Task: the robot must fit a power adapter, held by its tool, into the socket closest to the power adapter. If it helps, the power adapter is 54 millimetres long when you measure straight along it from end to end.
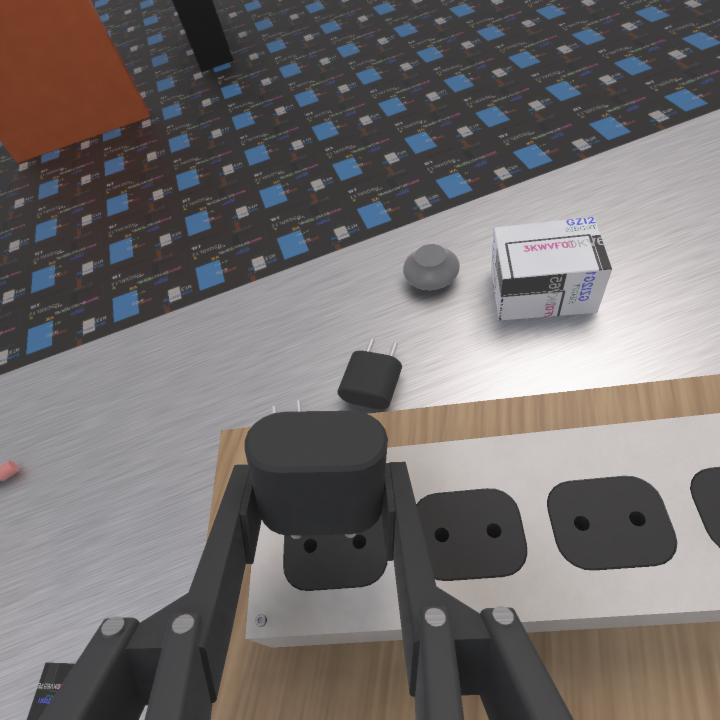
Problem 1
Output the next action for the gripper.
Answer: Tilt the power adapter's tail end 10° to the left and 12° toward the bottom of the picture, pivoting on its bottom. Move the power adapter 1 mm to the right. Then push it straight in.
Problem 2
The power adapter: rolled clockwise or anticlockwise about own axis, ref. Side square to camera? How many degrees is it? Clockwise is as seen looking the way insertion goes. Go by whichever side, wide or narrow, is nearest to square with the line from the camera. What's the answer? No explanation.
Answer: Clockwise, 5°
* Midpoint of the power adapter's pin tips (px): [323, 533]
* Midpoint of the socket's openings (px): [334, 543]
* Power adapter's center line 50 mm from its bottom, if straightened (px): [282, 482]
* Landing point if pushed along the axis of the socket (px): [332, 544]
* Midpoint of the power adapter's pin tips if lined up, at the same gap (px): [326, 532]
